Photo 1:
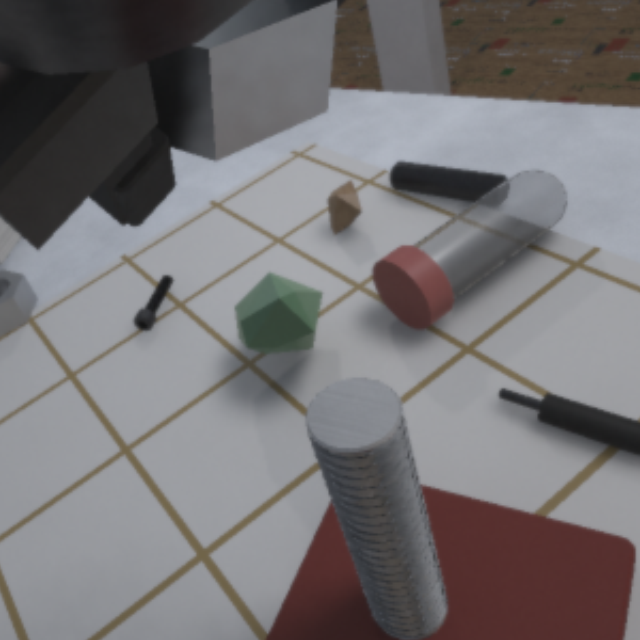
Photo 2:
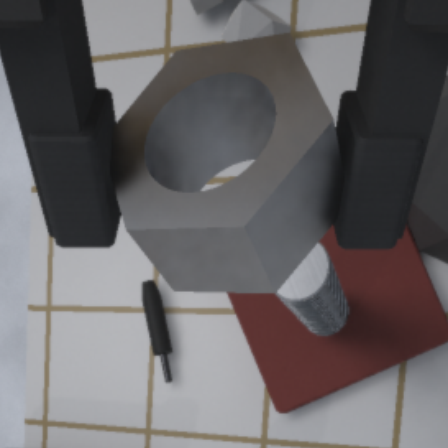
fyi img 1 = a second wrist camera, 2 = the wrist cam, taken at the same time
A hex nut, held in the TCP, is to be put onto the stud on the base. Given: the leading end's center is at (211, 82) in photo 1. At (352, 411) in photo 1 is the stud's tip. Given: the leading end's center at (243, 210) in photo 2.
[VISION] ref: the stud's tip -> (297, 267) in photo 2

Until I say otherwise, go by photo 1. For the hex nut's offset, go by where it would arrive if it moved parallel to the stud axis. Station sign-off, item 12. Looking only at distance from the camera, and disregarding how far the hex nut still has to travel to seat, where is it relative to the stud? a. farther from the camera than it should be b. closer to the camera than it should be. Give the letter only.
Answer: a

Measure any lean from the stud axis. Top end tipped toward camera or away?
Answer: toward

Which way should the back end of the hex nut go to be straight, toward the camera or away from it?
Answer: Away from the camera, by 14.8°.

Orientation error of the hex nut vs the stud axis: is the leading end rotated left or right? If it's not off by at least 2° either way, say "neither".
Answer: Left

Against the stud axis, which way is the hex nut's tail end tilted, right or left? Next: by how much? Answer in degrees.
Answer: Right, 13.0°

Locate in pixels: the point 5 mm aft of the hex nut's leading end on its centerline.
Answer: (210, 52)

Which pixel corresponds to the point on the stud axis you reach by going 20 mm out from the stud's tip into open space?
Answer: (331, 339)

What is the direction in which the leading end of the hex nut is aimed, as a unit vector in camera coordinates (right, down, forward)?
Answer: [0.05, 0.64, 0.76]

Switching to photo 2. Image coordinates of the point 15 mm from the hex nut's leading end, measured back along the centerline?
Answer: (212, 142)

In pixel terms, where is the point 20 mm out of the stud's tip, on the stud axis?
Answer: (284, 248)

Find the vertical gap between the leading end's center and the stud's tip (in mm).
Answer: 70.8 mm

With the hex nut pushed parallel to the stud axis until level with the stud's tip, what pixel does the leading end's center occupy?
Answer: (304, 295)

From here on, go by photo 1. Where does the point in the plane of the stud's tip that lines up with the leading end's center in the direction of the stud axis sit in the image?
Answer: (316, 399)

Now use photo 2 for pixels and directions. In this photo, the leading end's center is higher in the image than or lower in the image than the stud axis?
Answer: Lower

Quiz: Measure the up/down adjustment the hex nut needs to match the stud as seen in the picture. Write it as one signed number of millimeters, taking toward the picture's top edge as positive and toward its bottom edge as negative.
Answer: +8.1 mm
